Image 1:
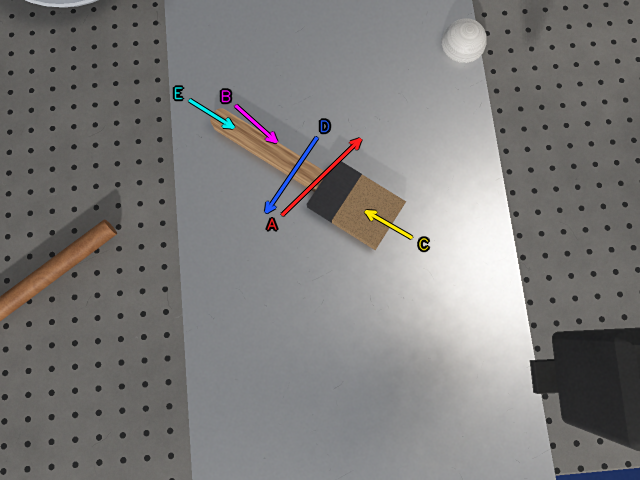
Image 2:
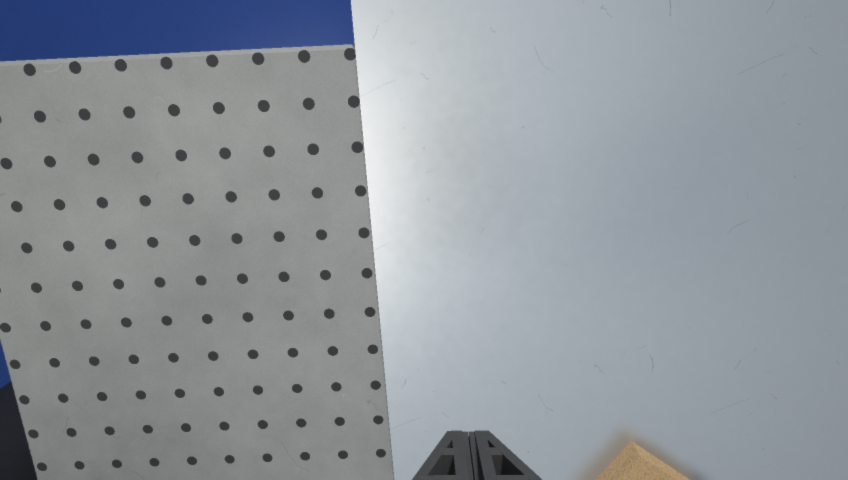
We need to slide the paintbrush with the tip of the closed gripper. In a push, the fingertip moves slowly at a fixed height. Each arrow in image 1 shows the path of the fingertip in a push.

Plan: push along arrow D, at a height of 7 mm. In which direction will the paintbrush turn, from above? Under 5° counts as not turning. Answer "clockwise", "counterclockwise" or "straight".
counterclockwise
